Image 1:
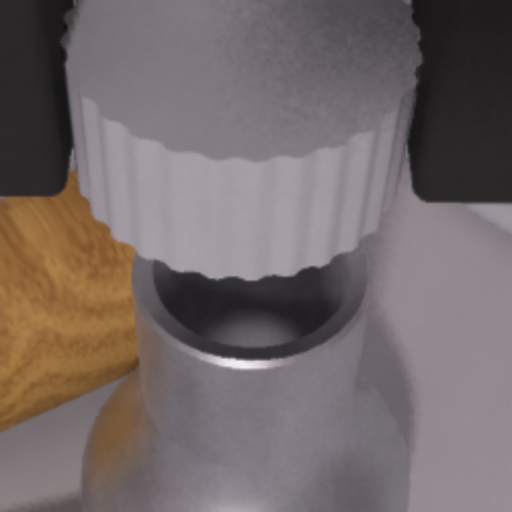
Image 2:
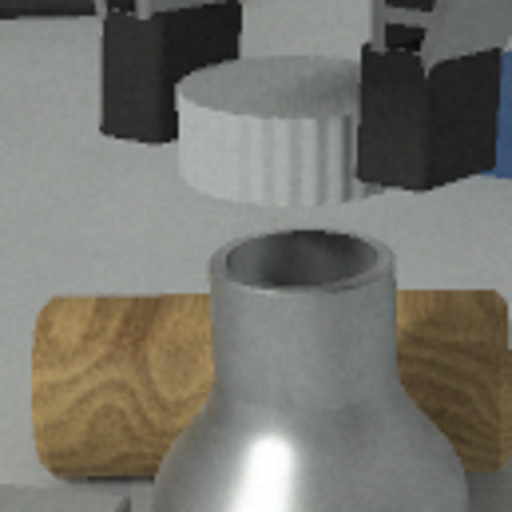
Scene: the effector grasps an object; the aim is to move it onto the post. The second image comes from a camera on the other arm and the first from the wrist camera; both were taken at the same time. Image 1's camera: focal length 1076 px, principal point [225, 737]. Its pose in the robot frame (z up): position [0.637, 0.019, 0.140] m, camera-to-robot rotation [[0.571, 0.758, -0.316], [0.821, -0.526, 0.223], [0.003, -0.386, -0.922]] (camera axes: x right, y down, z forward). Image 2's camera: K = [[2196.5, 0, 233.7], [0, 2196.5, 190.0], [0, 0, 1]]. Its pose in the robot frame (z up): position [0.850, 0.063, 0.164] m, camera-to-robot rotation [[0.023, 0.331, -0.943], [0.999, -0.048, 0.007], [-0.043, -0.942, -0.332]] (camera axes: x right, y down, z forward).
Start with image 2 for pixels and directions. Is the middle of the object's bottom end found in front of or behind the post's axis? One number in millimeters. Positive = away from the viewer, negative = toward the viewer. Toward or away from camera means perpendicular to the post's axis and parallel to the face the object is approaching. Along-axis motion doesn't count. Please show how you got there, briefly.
Image 2: bottom at [292, 169], post at [301, 257]
Image 1: bottom at [238, 161], post at [251, 269]
Let g be the gap along the axis, d the offset away from image 2's camera, and s the offset to the right in image 2
s ≈ -0.8 mm
In image 2 it looks 12.3 mm out along the axis: 0.93 g + 0.36 d = 12.3
In image 1 it looks -1.7 mm across the axis (right is positive): -0.57 d + 0.82 s = -1.7
Solving: g = 12.5 mm, d = 1.8 mm
Answer: 1.8
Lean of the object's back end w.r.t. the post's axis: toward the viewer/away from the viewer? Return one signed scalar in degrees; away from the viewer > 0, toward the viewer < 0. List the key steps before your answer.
Bottom at [292, 169]
10 mm back along its center line: [292, 100]
If it were straight, that would be at [290, 100]
The difference has a component of 0.3 px away from the viewer
At about 2.14 px/mm, that's 0.3 / 2.14 = 0.1 mm
Its back end leans asin(0.1 / 10) = 1° that way, so its bottom points toward the viewer
Answer: 1
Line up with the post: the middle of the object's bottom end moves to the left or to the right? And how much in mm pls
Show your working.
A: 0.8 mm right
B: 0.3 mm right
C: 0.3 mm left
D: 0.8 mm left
Bottom at [292, 169], post at [301, 257]
Gap along the axis ≈ 12.5 mm
Pushed straight on, it lands at [295, 253]
Its miss has a component of 5.7 px to the left
Scale that way ≈ 7.12 px/mm
Offset = 5.7 / 7.12 = 0.8 mm
Answer: A
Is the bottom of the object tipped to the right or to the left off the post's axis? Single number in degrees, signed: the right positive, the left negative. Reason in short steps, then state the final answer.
Bottom at [292, 169]
10 mm back along its center line: [292, 100]
If it were straight, that would be at [290, 100]
The difference has a component of 2.4 px to the right
At about 7.28 px/mm, that's 2.4 / 7.28 = 0.3 mm
Its back end leans asin(0.3 / 10) = 2° that way, so its bottom points to the left
Answer: -2
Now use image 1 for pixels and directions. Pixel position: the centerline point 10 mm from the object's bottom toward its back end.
[242, 60]
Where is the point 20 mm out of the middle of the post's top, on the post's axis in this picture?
[257, 96]
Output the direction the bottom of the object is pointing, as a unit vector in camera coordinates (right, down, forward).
[-0.02, 0.41, 0.91]
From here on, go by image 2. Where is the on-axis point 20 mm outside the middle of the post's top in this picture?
[297, 121]
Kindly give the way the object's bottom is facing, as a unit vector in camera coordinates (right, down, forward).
[0.01, 0.95, 0.32]
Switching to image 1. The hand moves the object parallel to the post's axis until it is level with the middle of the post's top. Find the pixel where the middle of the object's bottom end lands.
[236, 262]
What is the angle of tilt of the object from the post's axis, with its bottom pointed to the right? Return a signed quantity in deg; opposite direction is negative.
-1
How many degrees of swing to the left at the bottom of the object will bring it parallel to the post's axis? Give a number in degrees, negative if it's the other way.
-1
